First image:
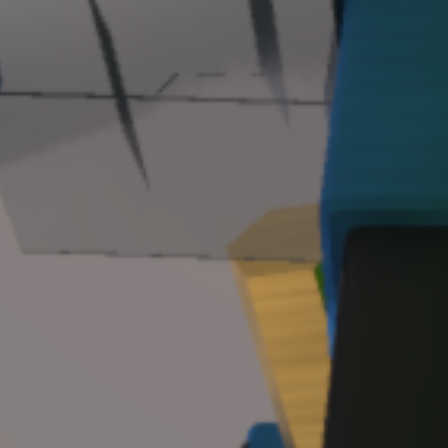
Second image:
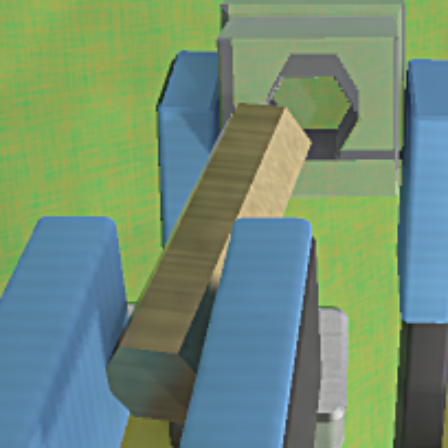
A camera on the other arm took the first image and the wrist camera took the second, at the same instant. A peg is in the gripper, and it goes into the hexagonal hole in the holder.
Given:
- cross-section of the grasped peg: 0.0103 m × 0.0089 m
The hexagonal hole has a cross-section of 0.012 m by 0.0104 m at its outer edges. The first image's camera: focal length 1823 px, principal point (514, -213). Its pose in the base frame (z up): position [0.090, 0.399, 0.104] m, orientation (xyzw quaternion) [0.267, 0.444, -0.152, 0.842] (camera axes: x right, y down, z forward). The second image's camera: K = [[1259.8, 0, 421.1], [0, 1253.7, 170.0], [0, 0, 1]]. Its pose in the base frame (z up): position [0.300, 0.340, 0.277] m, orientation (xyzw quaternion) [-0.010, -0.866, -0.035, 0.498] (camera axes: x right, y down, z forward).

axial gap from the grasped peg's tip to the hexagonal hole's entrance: 14.3 mm
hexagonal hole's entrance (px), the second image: (309, 119)
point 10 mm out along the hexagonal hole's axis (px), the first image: (225, 217)
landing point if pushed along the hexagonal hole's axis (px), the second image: (273, 110)
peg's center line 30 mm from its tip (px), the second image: (179, 330)
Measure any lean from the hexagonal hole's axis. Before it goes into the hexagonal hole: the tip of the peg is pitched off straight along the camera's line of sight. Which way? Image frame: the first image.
Away from the lens
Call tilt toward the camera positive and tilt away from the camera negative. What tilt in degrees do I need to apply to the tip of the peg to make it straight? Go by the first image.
+25°
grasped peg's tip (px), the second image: (265, 138)
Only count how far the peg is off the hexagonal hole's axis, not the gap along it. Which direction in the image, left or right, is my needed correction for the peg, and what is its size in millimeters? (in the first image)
Left, 4.4 mm
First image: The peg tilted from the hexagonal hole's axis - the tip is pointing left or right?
left
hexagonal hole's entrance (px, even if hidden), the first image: (208, 136)
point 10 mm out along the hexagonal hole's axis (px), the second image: (306, 138)
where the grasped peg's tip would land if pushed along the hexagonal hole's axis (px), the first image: (271, 124)
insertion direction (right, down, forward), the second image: [-0.05, -0.26, 0.96]
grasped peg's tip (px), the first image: (290, 238)
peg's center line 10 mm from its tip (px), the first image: (321, 347)
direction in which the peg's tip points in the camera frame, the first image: [-0.20, -0.92, -0.33]
